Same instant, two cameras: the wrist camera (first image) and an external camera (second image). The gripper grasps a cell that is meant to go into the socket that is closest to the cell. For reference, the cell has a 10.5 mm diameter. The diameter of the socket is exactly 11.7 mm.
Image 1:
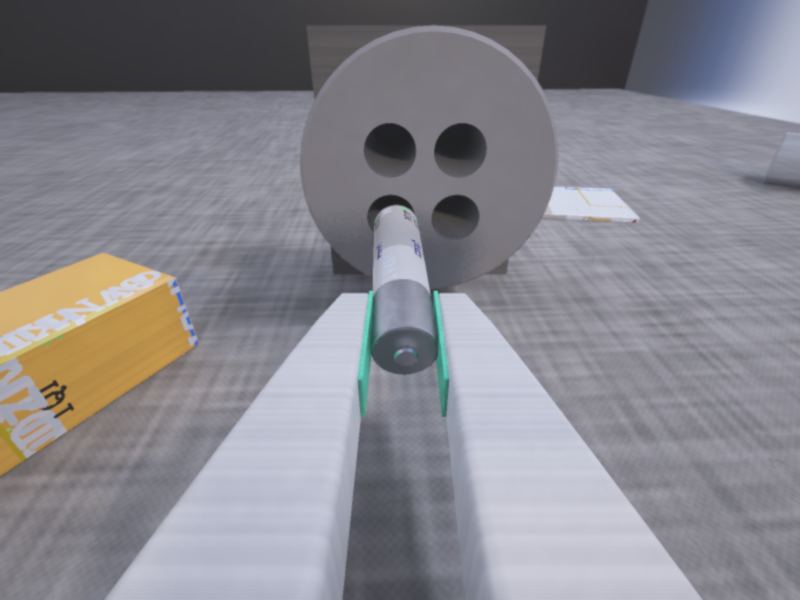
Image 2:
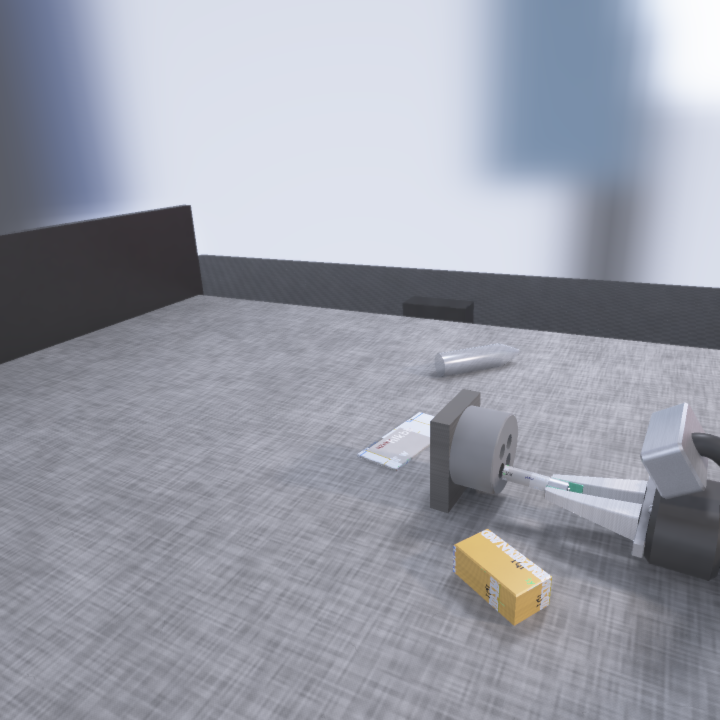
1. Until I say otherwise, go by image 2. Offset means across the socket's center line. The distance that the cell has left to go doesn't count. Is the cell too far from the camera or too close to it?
Too far from the camera, by 2 mm.
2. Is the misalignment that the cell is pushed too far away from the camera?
Yes
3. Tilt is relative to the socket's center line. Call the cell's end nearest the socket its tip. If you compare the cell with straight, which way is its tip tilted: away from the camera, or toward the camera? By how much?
Toward the camera, 4 degrees
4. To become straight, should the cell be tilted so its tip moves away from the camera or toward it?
It should be tilted so its tip moves away from the camera.
